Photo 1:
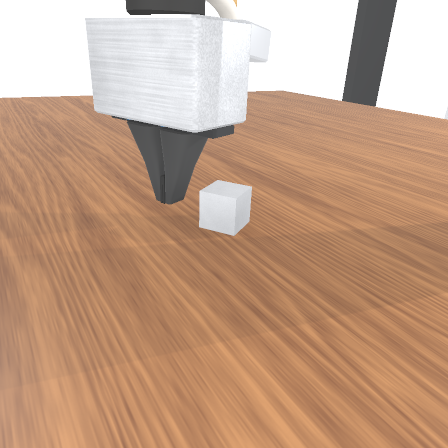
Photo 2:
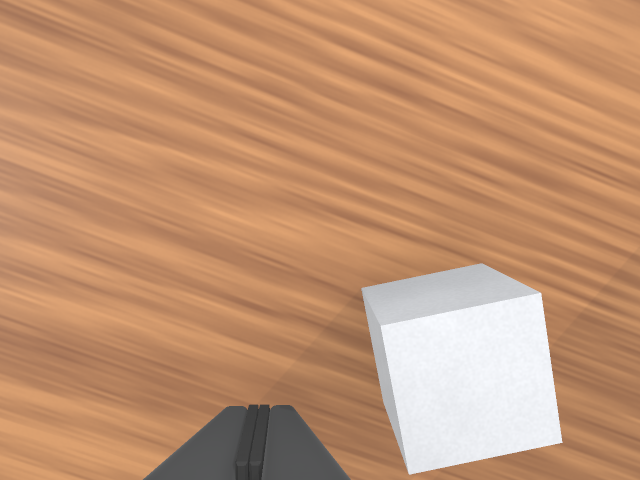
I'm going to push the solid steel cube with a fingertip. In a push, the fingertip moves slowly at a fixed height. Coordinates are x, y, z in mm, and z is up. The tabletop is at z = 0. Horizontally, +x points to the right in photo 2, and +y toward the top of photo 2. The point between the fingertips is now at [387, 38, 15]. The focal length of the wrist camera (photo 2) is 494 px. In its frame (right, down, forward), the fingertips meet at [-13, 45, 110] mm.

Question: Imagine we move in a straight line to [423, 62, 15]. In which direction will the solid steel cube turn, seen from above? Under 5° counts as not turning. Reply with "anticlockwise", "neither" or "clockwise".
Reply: clockwise

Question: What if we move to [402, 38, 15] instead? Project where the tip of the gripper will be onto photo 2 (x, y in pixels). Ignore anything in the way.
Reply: [326, 439]

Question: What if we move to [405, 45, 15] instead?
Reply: [341, 410]
